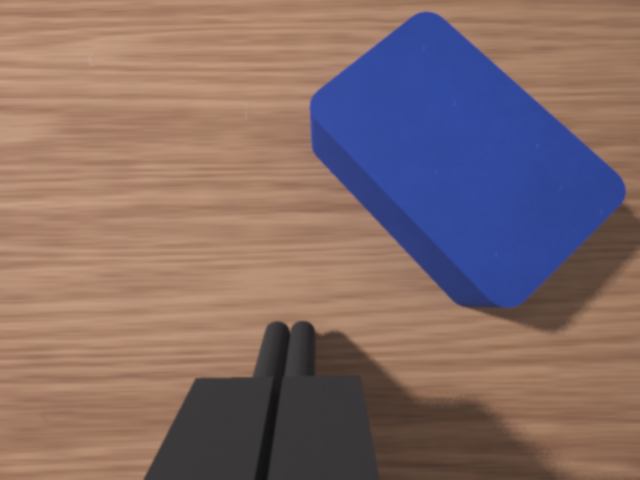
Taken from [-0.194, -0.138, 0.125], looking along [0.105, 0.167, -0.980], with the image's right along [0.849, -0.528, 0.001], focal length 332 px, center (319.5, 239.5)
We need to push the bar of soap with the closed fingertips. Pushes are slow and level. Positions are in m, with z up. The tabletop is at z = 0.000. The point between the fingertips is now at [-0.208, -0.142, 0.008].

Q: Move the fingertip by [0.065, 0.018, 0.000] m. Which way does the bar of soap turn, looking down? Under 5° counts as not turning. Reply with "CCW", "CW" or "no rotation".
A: no rotation
